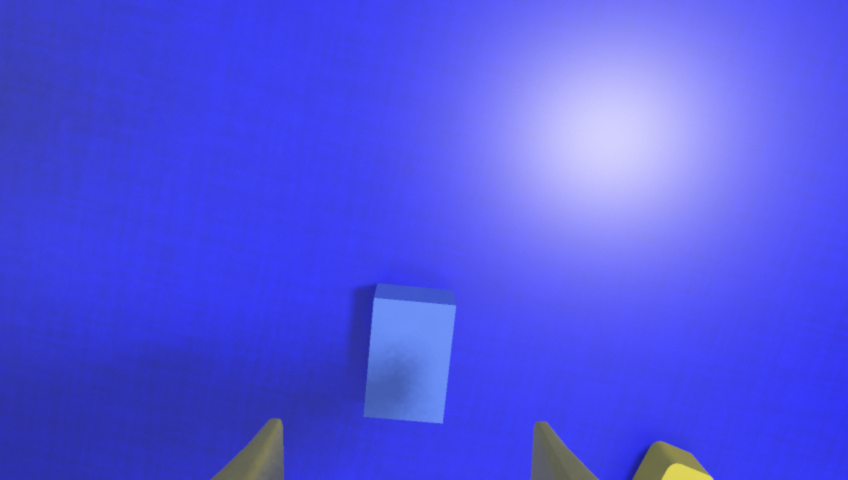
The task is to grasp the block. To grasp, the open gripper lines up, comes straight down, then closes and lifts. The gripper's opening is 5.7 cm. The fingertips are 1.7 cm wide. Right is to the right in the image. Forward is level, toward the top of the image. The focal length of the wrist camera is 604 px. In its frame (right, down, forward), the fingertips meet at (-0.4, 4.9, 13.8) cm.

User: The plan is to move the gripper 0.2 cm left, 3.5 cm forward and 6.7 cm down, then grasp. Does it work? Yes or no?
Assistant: No

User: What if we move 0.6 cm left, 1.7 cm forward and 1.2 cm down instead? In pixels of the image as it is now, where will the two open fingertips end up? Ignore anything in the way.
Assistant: (266, 359) and (501, 362)

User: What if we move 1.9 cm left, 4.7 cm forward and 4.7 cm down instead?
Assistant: (244, 218) and (441, 222)
